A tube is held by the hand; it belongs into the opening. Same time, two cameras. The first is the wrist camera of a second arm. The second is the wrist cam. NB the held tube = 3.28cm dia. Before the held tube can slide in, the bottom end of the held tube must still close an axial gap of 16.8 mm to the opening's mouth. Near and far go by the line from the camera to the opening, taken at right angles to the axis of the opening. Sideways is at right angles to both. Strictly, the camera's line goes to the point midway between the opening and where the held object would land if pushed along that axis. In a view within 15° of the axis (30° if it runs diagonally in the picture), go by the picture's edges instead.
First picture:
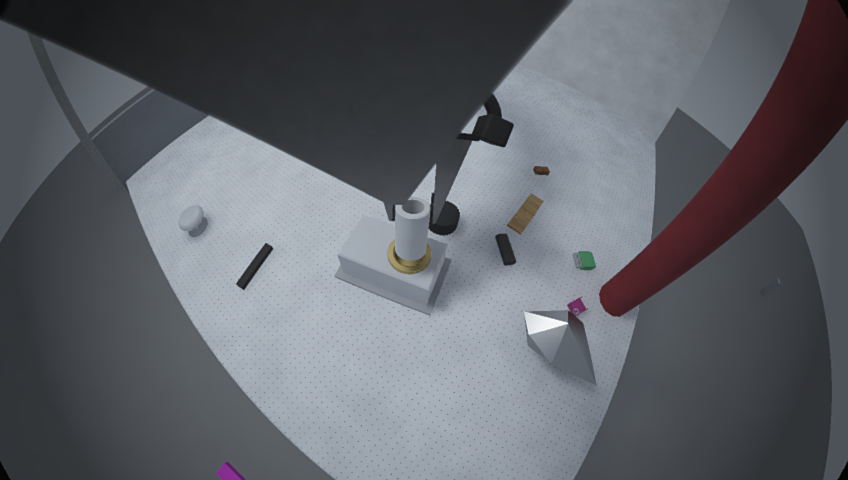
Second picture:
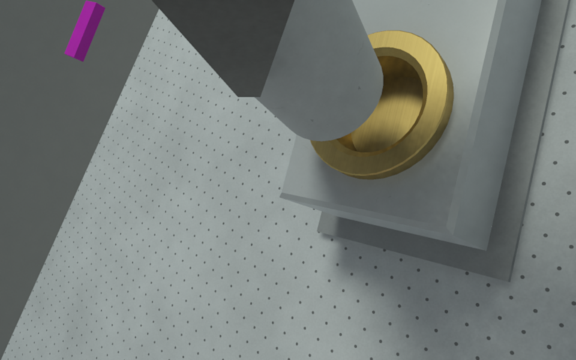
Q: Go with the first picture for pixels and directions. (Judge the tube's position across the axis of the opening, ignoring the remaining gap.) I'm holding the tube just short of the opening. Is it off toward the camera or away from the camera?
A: It's off toward the camera.
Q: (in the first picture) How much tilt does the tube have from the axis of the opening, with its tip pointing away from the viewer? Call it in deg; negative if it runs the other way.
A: -11.4
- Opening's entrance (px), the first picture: (409, 252)
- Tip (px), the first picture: (410, 248)
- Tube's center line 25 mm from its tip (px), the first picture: (411, 231)
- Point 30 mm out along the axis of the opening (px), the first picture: (410, 237)
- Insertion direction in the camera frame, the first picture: [-0.07, 0.55, 0.83]
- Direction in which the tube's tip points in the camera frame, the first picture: [-0.07, 0.71, 0.71]
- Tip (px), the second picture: (327, 88)
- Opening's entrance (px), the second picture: (369, 101)
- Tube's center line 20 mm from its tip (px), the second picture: (302, 53)
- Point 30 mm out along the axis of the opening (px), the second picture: (321, 59)
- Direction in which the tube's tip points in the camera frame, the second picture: [0.40, 0.25, 0.88]
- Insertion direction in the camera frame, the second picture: [0.58, 0.21, 0.79]
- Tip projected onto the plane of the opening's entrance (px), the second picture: (353, 109)
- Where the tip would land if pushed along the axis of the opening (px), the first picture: (410, 256)
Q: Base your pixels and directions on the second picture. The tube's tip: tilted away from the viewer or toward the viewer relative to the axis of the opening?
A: Away
